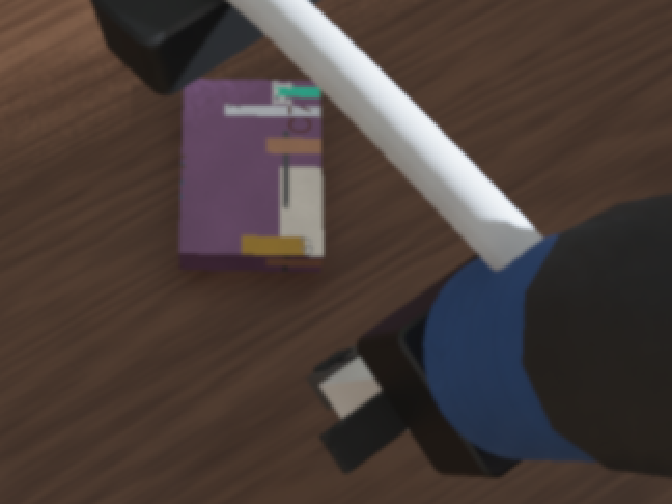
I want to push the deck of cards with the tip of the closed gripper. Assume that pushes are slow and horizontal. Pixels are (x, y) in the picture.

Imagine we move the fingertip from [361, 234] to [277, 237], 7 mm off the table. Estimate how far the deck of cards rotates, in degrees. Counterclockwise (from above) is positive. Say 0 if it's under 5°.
-26
